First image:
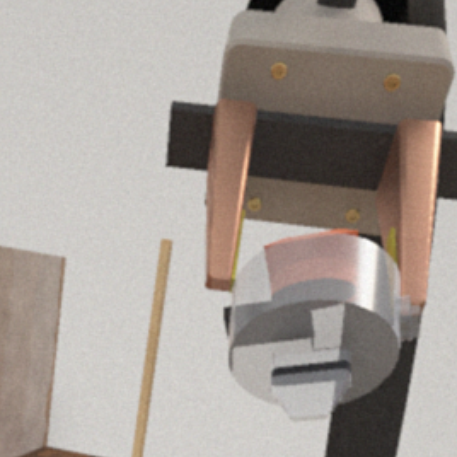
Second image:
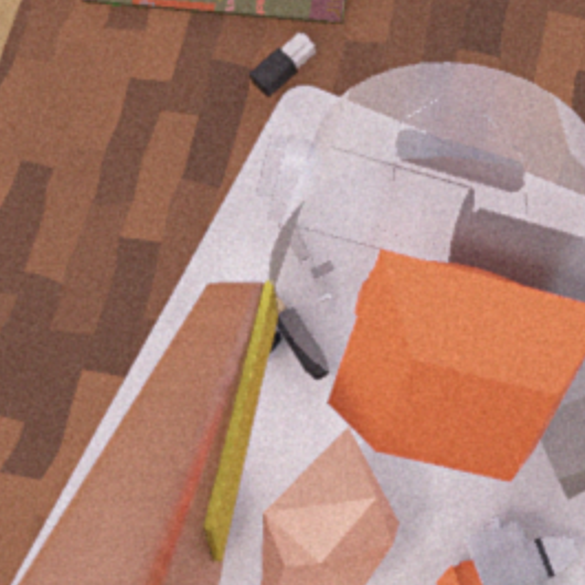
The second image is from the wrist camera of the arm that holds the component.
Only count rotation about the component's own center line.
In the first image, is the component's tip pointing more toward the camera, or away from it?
toward
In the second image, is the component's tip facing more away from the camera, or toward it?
away
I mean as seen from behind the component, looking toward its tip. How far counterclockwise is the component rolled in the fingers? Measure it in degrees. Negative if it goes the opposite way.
-19
